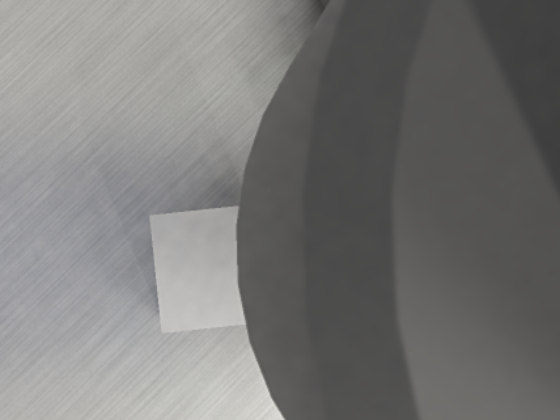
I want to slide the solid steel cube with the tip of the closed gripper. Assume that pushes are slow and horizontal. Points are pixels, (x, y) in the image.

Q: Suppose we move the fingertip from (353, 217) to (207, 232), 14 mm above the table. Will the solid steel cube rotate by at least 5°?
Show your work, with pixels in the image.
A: In the image, it goes mostly left.
The center of mass is at (210, 266).
The push's line passes above the center of mass.
Pushing left, above the center of mass, turns it counterclockwise.
Answer: Yes.
